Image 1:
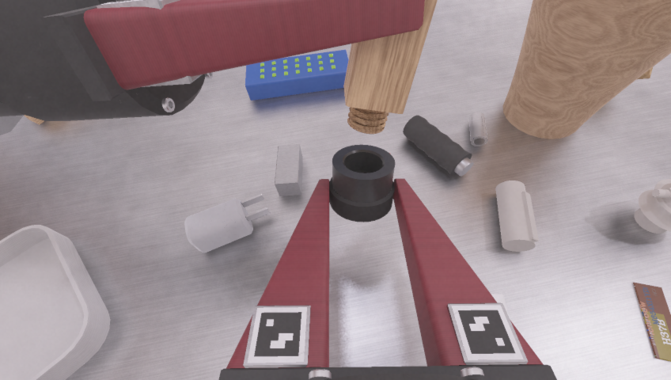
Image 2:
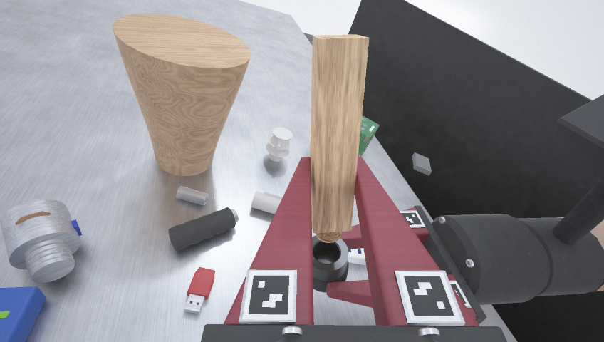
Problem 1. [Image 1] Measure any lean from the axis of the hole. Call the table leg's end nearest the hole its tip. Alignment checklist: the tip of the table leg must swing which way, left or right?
right
